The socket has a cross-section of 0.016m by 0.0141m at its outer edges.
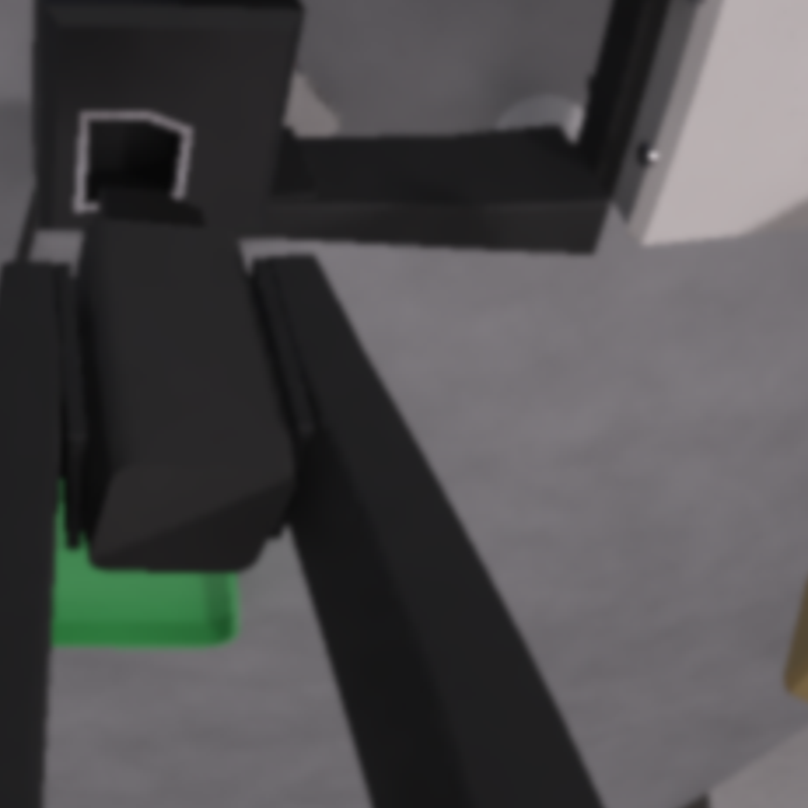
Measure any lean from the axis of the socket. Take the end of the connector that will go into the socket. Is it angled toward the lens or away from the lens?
Away from the lens
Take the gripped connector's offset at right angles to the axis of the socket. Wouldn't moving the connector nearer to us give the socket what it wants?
No
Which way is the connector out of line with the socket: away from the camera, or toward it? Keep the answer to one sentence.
It is out of line toward the camera.
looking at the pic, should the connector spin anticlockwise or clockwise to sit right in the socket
anticlockwise
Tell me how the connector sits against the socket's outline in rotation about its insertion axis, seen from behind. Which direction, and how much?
Clockwise, 6.2 degrees
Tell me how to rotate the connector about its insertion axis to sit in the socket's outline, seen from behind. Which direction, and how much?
Counterclockwise, 6.2 degrees
